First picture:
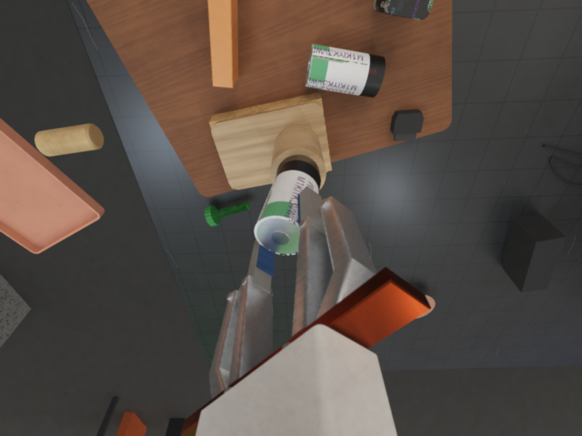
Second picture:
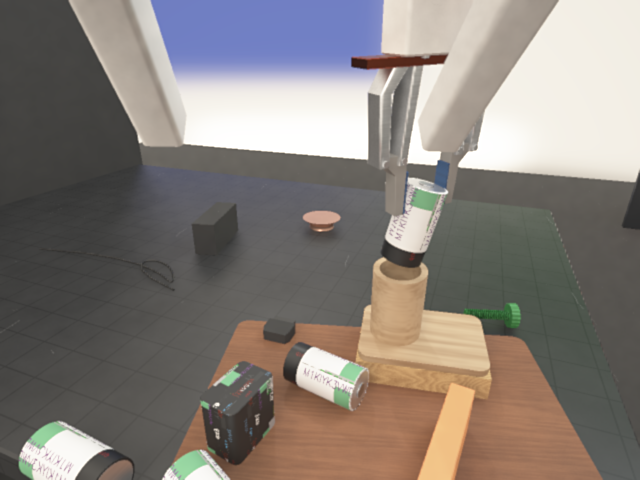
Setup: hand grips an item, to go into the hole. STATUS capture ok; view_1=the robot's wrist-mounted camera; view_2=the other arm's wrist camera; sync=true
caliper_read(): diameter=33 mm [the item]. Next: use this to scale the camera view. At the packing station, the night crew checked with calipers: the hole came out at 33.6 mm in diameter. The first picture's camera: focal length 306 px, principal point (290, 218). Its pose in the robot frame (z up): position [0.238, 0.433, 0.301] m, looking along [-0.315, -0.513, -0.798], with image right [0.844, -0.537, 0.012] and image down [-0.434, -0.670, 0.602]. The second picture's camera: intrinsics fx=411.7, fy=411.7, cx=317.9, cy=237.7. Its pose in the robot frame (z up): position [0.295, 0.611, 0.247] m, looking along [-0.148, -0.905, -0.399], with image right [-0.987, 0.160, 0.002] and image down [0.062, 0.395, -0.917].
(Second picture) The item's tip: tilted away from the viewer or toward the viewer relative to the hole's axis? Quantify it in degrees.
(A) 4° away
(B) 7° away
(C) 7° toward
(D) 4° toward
C

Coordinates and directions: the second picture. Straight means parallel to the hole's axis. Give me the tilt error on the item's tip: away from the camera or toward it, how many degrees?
Toward the camera, 7°

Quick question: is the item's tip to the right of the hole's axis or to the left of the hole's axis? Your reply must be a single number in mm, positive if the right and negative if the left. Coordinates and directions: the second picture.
-1

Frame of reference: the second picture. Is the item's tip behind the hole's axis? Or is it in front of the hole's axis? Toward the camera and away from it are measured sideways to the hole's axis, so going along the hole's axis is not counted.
In front

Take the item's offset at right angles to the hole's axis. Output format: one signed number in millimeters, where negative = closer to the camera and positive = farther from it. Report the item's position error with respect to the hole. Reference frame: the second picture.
-2

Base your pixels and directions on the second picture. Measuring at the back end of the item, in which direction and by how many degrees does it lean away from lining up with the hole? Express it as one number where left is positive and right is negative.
-13°
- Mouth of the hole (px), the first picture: (298, 175)
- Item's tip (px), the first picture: (298, 179)
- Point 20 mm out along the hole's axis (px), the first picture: (298, 186)
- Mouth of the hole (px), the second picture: (400, 269)
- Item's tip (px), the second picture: (400, 257)
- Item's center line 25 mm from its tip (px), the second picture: (410, 229)
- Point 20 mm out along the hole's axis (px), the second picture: (402, 247)
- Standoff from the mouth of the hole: 12 mm
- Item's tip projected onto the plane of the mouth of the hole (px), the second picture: (399, 270)
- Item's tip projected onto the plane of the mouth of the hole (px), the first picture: (298, 172)
